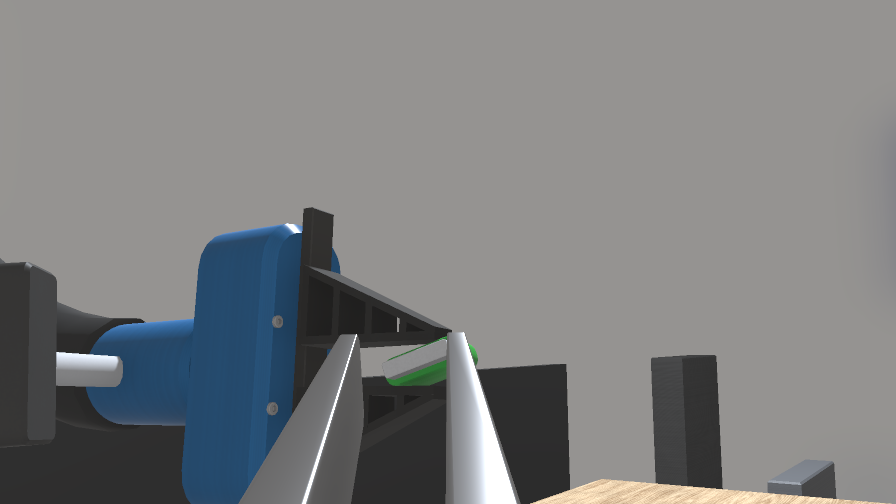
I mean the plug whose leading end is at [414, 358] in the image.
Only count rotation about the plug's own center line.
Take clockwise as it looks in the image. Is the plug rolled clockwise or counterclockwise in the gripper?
Counterclockwise
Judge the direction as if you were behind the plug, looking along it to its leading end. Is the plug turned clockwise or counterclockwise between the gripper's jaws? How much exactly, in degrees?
20 deg clockwise
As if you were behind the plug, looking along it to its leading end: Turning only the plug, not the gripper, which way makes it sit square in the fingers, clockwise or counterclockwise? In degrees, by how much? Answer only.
20 deg counterclockwise
